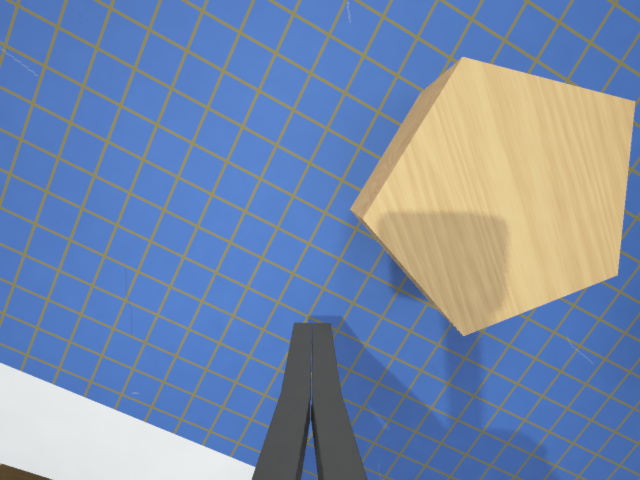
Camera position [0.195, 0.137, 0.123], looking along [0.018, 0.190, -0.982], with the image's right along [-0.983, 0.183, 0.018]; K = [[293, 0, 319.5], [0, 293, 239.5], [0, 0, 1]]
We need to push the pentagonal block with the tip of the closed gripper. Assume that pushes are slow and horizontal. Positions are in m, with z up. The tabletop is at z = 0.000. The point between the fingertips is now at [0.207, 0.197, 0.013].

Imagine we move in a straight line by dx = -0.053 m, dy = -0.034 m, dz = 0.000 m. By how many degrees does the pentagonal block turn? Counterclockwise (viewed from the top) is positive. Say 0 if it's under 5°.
0

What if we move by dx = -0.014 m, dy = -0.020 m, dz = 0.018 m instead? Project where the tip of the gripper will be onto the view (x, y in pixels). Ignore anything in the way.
[340, 300]

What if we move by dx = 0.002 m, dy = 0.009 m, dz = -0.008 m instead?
[311, 345]

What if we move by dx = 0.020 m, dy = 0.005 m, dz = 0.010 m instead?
[263, 372]
